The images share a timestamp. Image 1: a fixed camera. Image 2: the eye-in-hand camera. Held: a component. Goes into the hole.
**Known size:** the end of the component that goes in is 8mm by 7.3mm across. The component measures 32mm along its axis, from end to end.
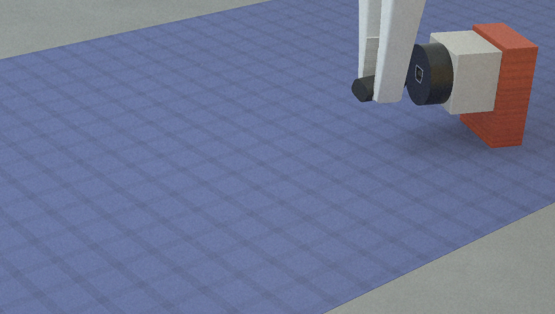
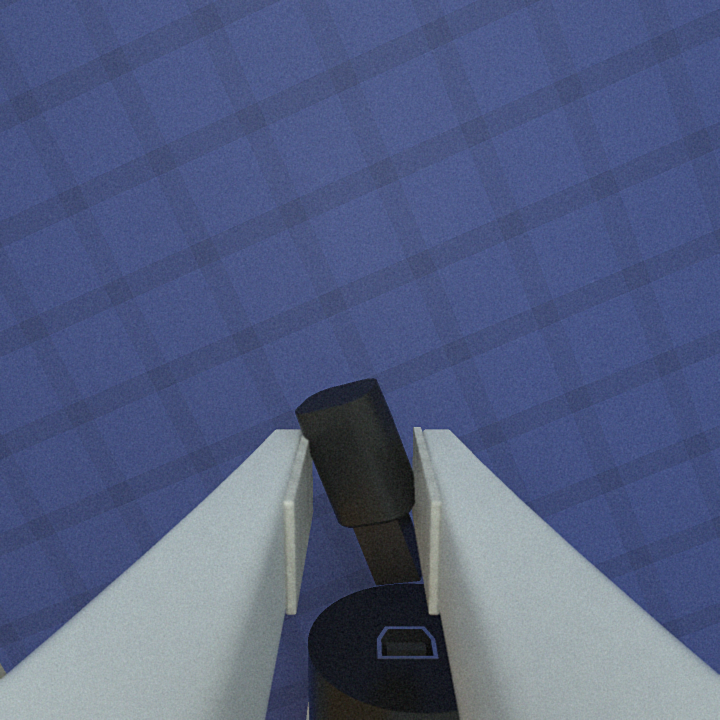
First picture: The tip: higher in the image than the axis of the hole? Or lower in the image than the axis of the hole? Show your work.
Tip at x=401, y=81, hole at x=418, y=74
Gap along the axis ≈ 10.7 mm
Pushed straight in, it lands at x=418, y=80
Its miss has a component of 6.2 px toward the bottom of the picture
Scale that way ≈ 1.73 px/mm
Offset = 6.2 / 1.73 = 3.6 mm
Final answer: lower
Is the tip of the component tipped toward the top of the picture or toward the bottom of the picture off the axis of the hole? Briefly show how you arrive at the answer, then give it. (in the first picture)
Tip at x=401, y=81
30 mm back along its center line: x=362, y=89
If it were straight, that would be at x=352, y=85
The difference has a component of 4.9 px toward the bottom of the picture
At about 1.77 px/mm, that's 4.9 / 1.77 = 2.8 mm
Its rear end leans asin(2.8 / 30) = 5° that way, so its tip points toward the top of the picture
Final answer: up
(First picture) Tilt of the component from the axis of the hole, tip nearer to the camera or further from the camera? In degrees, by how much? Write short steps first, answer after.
If it were straight, the component would be seen about 66° from end-on
It's seen about 47° from end-on
Its rear end leans 66 - 47 = 19° nearer to the camera, so its tip points further from the camera
Final answer: 19 degrees further
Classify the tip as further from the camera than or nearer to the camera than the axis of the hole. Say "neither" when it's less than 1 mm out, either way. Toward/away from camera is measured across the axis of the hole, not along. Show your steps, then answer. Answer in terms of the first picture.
The first picture: tip at x=401, y=81, hole at x=418, y=74
The second picture: tip at x=404, y=570, hole at x=406, y=642
Let g be the gap along the axis, d the offset away from the first picture's camera, and s the offset downward in the first picture
s ≈ 3.6 mm
In the first picture it looks 10.3 mm out along the axis: 0.91 g + 0.42 d = 10.3
In the second picture it looks -0.5 mm across the axis (right is positive): 0.88 d - 0.47 s = -0.5
Solving: g = 10.7 mm, d = 1.4 mm
Final answer: further
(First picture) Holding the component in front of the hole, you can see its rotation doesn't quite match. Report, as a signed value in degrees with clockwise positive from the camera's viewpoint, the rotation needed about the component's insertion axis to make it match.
-21 degrees
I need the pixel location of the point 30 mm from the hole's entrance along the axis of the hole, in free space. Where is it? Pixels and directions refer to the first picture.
x=370, y=77
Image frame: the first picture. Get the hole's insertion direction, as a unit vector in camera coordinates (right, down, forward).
[0.95, -0.09, 0.28]
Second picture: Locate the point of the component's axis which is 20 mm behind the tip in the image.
x=363, y=465
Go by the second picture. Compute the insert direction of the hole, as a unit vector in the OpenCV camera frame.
[0.00, 0.98, 0.19]
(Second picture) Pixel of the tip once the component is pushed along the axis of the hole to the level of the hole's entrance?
x=403, y=628
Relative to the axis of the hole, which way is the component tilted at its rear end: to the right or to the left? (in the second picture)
left
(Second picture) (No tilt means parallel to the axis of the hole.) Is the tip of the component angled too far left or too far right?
Too far right
